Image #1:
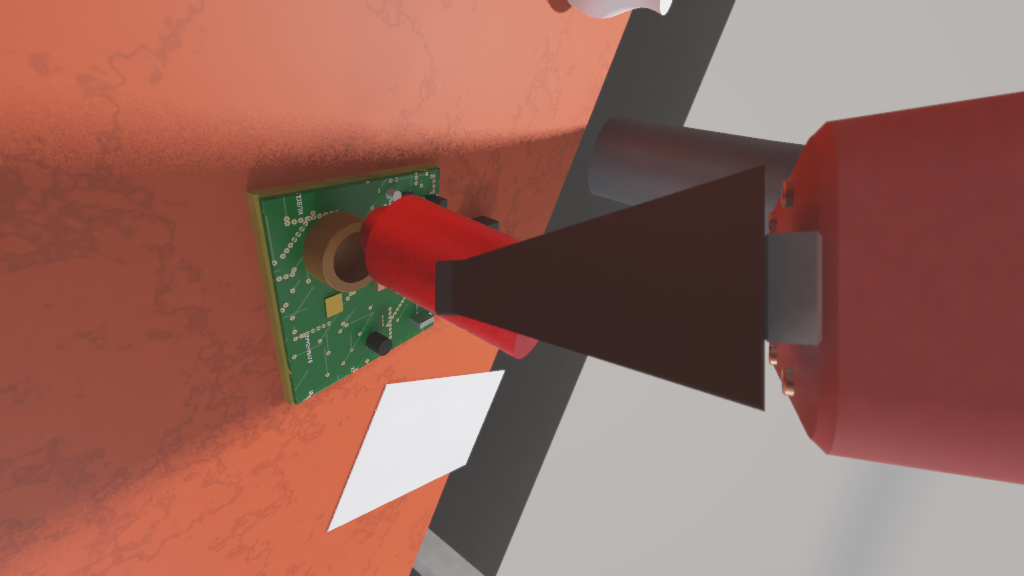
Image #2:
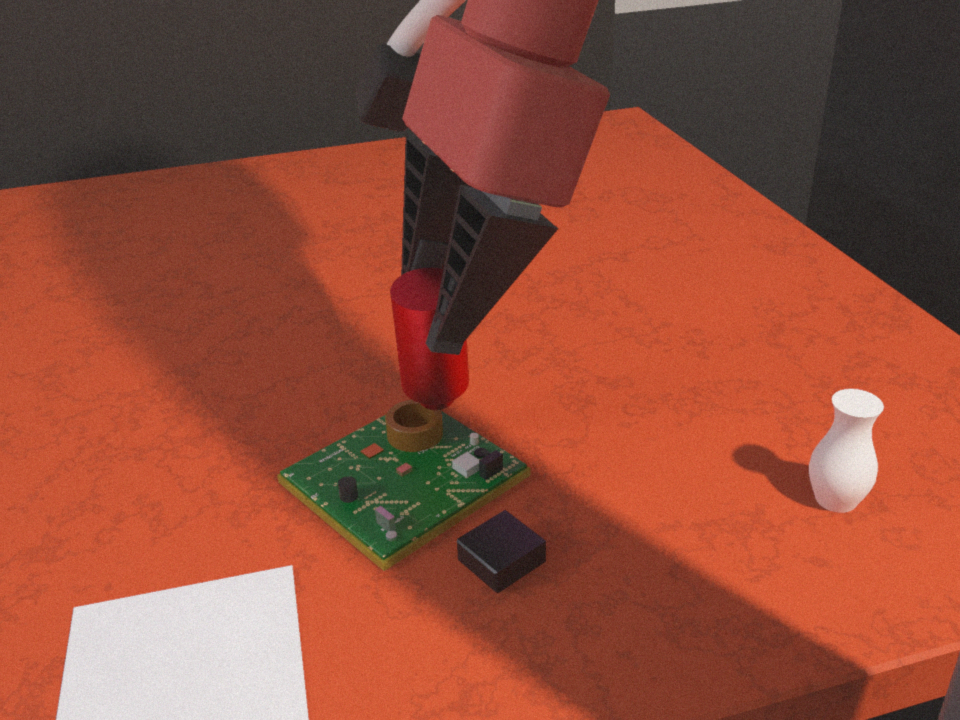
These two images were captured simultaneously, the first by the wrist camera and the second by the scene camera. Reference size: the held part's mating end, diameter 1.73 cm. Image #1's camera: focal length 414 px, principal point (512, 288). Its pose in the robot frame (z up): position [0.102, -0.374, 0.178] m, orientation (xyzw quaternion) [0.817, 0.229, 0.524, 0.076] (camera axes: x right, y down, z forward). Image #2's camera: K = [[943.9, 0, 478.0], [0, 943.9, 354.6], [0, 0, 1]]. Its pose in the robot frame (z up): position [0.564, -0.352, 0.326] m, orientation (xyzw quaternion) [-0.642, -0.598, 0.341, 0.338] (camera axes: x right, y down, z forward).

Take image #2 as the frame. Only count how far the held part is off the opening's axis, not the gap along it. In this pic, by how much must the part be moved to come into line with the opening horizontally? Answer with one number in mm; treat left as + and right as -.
+11.5 mm
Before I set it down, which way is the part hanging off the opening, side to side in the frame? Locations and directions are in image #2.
Right
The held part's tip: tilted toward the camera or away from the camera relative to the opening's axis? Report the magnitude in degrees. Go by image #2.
7° away
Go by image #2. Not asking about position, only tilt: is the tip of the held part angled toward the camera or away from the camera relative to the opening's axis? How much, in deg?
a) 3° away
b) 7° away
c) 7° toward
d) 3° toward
b
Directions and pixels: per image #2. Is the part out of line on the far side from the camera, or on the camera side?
On the far side from the camera, 3.4 mm.
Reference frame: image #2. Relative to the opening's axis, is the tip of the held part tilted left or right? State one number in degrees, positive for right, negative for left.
1
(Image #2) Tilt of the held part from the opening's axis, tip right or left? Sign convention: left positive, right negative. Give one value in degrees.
-1
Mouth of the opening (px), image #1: (357, 257)
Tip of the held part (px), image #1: (378, 229)
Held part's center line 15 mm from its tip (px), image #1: (413, 246)
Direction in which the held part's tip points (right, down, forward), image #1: [-0.85, -0.41, 0.33]
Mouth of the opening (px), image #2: (413, 415)
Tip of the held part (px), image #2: (436, 398)
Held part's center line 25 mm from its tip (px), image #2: (433, 357)
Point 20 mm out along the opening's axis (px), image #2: (410, 379)
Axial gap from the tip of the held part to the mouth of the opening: 6.1 mm
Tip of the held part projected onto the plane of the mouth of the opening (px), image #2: (437, 408)
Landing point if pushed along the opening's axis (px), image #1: (366, 224)
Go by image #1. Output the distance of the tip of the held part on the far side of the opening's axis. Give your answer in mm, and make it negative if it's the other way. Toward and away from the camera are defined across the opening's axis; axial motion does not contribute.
-3.1
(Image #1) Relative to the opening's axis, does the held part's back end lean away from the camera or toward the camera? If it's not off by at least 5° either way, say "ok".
Away
